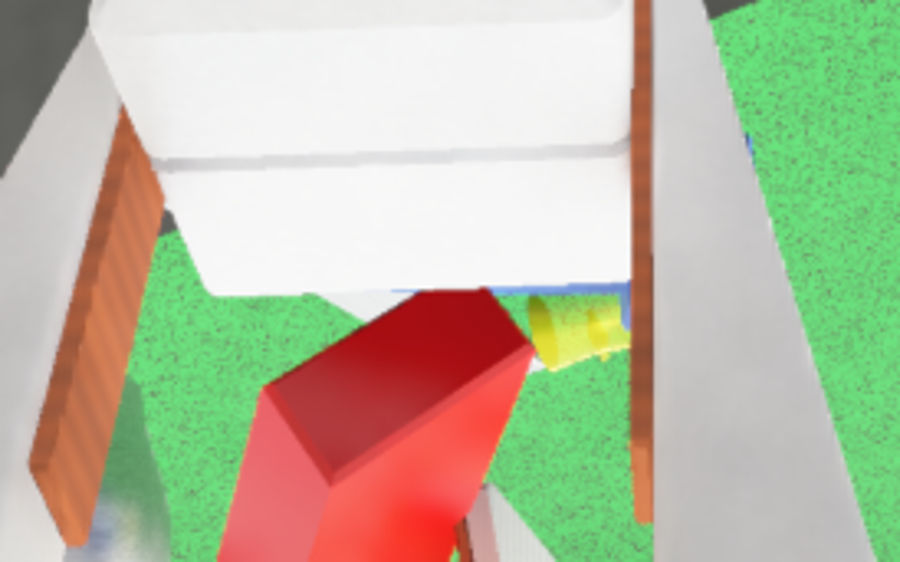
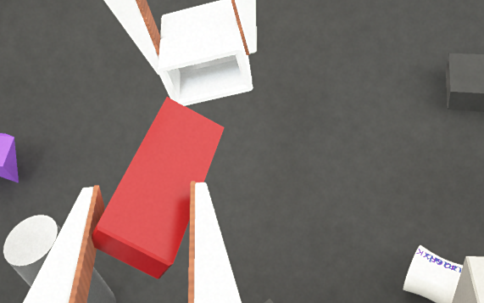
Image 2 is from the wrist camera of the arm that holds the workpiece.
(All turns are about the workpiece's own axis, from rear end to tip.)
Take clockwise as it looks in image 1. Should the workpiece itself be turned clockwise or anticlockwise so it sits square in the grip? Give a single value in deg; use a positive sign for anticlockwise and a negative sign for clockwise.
-26.8

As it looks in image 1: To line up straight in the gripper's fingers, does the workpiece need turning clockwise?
yes
